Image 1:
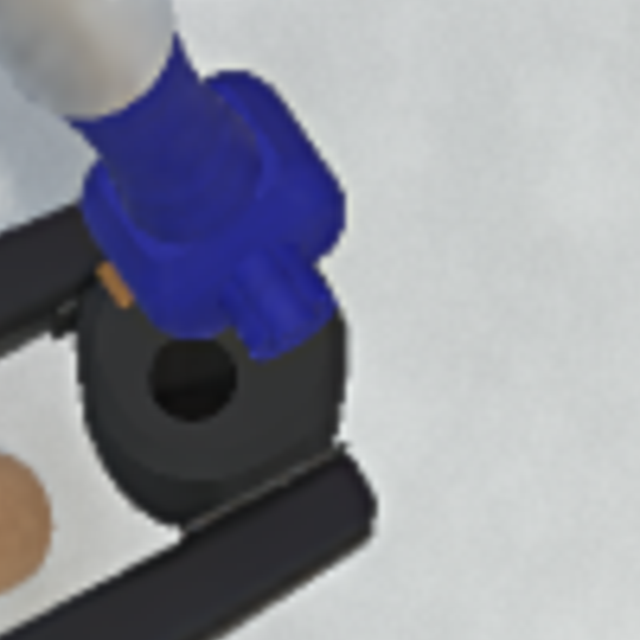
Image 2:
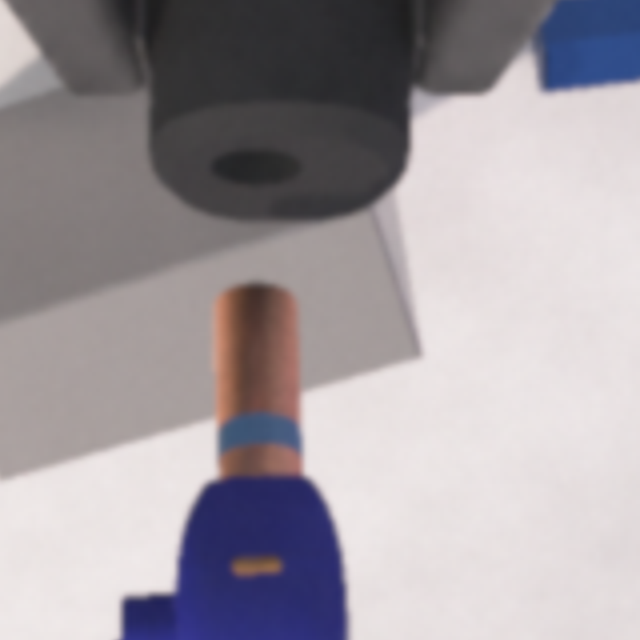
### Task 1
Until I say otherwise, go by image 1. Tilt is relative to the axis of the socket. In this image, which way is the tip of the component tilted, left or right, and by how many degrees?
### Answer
Right, 10.6 degrees

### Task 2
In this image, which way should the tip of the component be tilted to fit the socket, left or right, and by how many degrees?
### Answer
Left, 10.6 degrees

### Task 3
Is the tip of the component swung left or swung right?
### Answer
It's swung right.

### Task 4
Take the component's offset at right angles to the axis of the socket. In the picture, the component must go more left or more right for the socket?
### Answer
More left

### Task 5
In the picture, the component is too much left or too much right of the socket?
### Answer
Too much right

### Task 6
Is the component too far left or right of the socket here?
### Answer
right

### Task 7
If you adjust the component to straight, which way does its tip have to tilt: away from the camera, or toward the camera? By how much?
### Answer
Toward the camera, 4.4 degrees

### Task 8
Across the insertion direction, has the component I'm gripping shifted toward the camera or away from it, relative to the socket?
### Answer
It has shifted away from the camera.

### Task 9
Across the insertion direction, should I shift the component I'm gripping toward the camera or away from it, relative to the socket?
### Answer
I should shift it toward the camera.
